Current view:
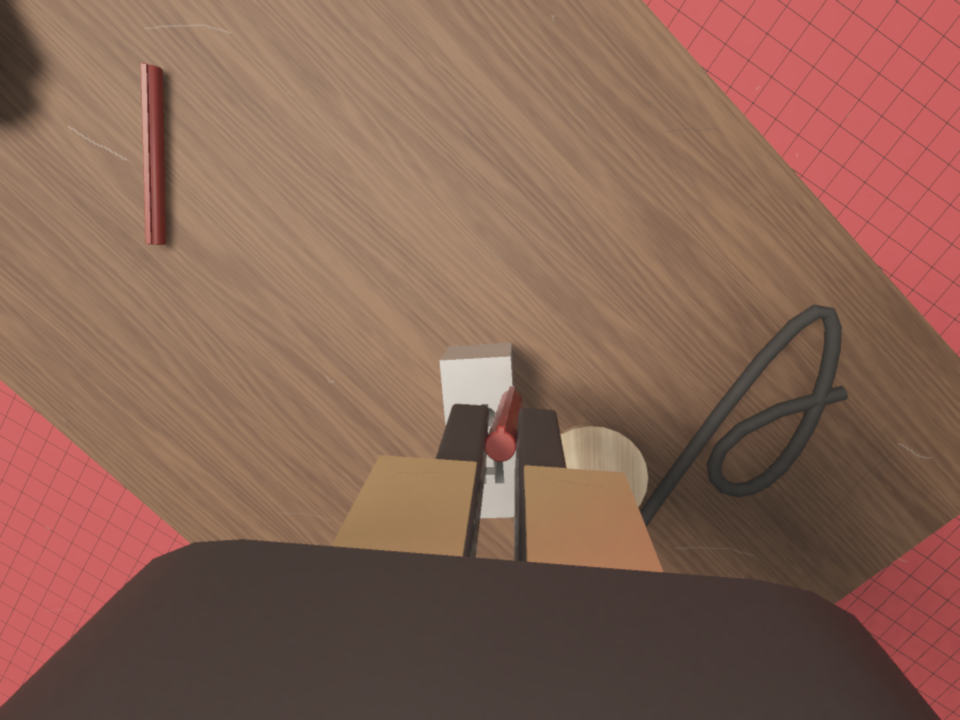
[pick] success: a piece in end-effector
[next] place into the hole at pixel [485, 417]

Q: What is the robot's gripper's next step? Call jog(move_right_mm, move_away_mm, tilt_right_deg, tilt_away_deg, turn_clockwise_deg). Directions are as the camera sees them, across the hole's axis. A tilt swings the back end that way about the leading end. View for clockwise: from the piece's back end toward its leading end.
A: jog(-9.1, 12.4, 2, 7, -7)
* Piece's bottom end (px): [511, 399]
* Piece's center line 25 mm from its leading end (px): [508, 412]
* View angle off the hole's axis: 19 deg
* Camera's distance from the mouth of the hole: 22.7 cm
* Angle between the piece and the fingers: 11 deg
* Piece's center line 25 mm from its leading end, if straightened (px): [510, 421]
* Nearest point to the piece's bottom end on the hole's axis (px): [483, 427]
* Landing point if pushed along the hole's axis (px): [511, 390]
